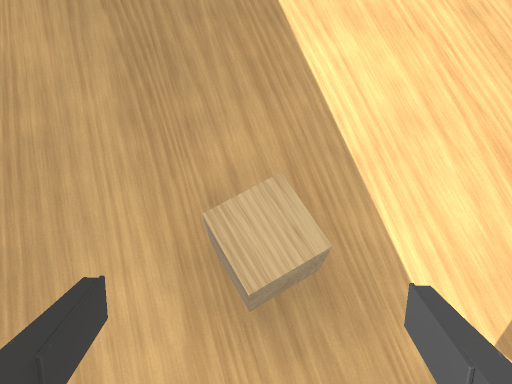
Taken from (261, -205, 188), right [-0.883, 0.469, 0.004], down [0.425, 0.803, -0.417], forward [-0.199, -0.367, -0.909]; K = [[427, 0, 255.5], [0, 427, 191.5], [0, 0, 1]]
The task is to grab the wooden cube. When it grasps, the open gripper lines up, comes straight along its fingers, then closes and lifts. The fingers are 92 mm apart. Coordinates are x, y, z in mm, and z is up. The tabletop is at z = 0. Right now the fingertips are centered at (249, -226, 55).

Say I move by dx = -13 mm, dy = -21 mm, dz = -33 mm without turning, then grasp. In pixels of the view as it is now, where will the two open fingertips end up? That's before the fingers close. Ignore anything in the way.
(146, 251) and (375, 257)

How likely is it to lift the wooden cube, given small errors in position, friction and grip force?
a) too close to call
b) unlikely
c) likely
c

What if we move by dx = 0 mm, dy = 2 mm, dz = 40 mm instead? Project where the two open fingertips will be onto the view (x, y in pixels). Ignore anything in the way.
(52, 267) and (469, 278)

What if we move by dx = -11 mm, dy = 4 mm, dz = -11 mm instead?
(154, 298) and (430, 305)

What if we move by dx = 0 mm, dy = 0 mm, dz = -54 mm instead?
(146, 321) and (365, 327)
